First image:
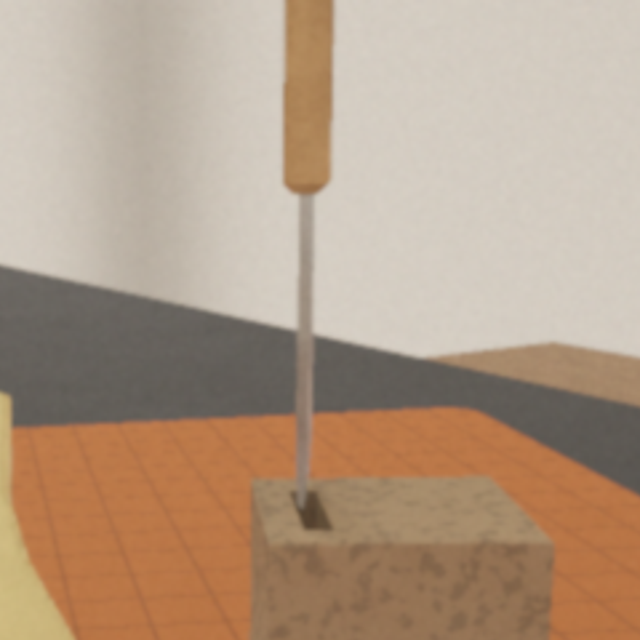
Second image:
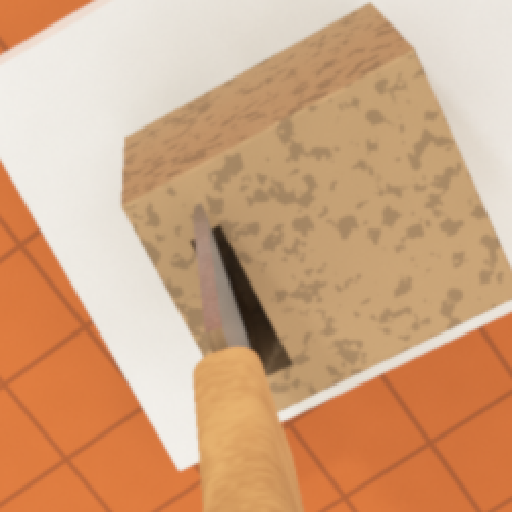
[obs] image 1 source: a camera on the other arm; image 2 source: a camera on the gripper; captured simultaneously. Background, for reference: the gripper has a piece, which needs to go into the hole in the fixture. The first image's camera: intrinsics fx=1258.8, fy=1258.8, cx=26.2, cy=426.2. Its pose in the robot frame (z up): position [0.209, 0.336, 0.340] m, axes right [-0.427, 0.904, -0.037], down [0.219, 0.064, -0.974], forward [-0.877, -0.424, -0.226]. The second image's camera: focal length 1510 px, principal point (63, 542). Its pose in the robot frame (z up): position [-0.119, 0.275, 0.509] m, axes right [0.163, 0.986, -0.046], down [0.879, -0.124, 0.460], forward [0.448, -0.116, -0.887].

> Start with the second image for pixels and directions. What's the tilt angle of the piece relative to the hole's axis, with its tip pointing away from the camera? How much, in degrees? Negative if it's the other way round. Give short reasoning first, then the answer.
Tip at (220, 271)
50 mm back along its center line: (237, 381)
If it were straight, that would be at (237, 381)
The difference has a component of 0.0 px away from the camera
At about 6.85 px/mm, that's 0.0 / 6.85 = 0.0 mm
Its rear end leans asin(0.0 / 50) = 0° that way
So: 0
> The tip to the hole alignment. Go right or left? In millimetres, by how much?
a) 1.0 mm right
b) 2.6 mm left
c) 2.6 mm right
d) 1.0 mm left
c
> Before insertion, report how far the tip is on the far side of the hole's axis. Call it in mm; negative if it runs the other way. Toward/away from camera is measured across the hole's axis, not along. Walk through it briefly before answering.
The second image: tip at (220, 271), hole at (242, 303)
The first image: tip at (303, 492), hole at (310, 509)
Let g be the gap along the axis, d the offset away from the second image's camera, and s the offset to the right in the second image
s ≈ -2.6 mm
In the second image it looks -5.9 mm out along the axis: 0.32 g + 0.95 d + 0.01 s = -5.9
In the first image it looks 3.6 mm out along the axis: 0.96 g - 0.29 d - 0.05 s = 3.6
Solving: g = 1.6 mm, d = -6.7 mm
So: -6.7
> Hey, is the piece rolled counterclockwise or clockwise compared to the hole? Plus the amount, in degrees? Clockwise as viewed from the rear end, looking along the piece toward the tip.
clockwise, 9°
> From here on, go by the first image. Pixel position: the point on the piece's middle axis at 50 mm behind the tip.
(306, 250)
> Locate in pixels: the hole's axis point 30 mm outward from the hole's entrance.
(312, 363)
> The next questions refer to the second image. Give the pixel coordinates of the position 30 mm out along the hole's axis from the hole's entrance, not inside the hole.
(253, 367)
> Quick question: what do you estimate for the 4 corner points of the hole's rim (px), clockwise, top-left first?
(189, 240), (220, 224), (293, 364), (262, 379)
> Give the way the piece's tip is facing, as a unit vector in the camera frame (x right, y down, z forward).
[0.05, -0.46, 0.89]
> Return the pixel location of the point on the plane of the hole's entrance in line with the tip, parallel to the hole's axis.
(219, 268)
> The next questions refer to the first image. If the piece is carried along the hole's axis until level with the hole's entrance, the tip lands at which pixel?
(303, 499)
